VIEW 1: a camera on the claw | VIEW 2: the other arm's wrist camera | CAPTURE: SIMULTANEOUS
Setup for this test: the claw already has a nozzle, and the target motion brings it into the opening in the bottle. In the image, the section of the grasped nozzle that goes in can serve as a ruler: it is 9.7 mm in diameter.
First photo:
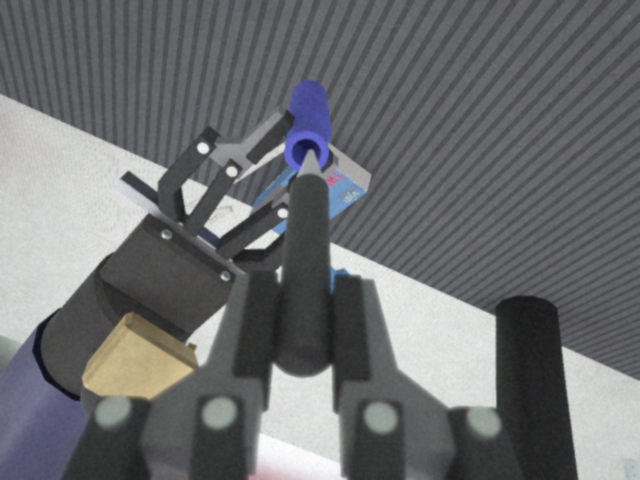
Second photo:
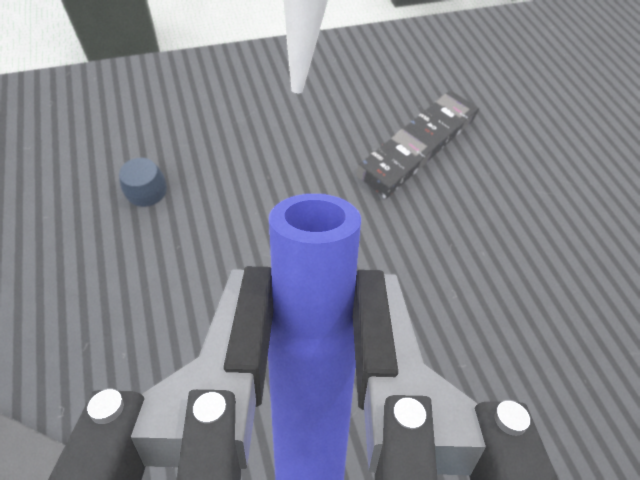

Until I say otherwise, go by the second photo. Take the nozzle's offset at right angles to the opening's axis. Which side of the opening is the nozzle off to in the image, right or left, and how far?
Left, 3.4 mm
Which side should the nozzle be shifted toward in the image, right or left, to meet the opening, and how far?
Right, 3.4 mm
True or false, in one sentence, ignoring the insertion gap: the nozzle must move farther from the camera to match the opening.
False, it must not move farther from the camera.
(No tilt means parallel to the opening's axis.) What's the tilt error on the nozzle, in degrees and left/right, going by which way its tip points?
5° left
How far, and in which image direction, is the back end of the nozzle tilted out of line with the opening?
5° to the right
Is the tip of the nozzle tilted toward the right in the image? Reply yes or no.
no
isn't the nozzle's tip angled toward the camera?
no
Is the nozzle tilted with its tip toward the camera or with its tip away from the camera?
It's tilted 7° with its tip away from the camera.
